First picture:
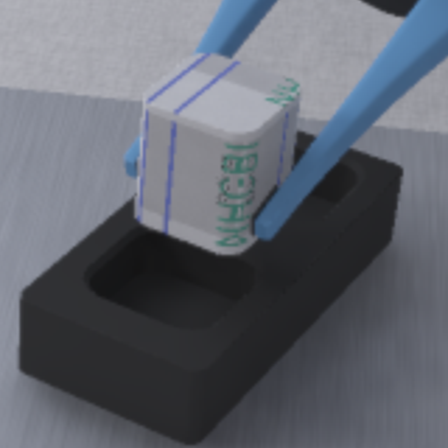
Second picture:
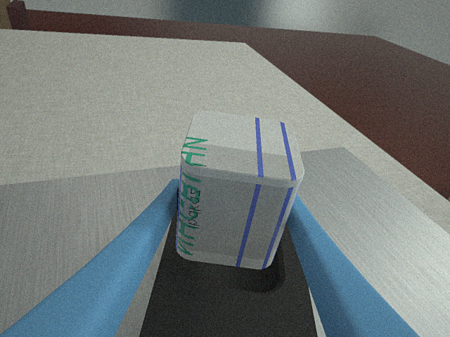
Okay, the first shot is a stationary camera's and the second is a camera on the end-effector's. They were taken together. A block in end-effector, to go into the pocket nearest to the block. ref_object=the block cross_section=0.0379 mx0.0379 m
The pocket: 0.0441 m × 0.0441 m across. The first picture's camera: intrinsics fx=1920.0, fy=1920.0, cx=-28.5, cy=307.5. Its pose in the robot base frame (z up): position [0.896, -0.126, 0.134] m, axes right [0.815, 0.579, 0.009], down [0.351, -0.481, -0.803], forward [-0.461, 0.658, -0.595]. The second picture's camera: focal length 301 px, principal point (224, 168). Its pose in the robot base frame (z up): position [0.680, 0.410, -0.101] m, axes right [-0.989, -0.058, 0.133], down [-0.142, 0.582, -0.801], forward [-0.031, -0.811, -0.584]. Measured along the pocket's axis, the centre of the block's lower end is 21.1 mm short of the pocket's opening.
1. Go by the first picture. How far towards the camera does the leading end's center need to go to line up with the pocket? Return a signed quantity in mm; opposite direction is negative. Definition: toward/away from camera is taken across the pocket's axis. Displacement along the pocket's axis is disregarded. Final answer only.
+5
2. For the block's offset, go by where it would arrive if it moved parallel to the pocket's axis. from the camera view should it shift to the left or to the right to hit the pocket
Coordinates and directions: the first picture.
to the left
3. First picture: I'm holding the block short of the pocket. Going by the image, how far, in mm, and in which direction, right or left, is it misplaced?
9 mm, right
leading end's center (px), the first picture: (210, 211)
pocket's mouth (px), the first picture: (174, 274)
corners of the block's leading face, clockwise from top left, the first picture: (126, 219), (188, 165), (294, 204), (234, 260)
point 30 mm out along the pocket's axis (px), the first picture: (181, 194)
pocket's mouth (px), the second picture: (233, 245)
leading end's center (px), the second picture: (226, 227)
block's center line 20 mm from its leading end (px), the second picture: (233, 191)
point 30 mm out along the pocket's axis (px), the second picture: (244, 199)
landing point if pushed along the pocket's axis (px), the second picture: (220, 258)
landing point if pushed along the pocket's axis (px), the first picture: (205, 267)
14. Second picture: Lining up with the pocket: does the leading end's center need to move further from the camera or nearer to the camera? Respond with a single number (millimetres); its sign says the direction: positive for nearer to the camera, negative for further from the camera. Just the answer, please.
-10
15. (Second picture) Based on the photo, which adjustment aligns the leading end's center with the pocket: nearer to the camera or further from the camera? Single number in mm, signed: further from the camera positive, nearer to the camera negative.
+10
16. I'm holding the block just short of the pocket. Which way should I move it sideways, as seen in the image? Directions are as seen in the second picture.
Right.
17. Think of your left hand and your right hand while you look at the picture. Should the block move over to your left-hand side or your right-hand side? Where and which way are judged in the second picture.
It should move over to the right-hand side.
